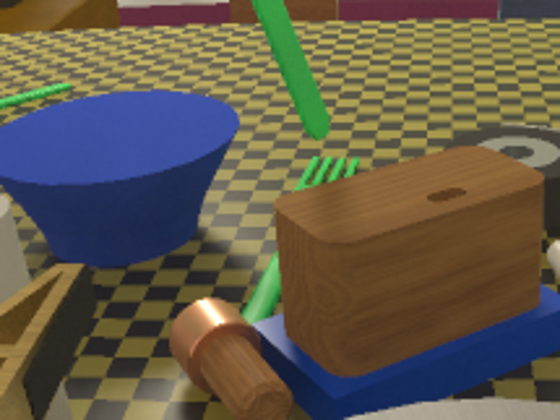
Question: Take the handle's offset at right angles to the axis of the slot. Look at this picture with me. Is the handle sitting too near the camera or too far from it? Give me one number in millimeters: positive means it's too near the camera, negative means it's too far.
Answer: -32.0 mm
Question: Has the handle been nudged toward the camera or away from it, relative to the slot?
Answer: Away from it
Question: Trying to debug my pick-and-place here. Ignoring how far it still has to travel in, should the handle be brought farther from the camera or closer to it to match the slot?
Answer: Closer
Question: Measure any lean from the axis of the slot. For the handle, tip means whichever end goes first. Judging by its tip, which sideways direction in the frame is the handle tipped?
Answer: Right
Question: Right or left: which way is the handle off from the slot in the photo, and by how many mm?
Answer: Left, 31.7 mm
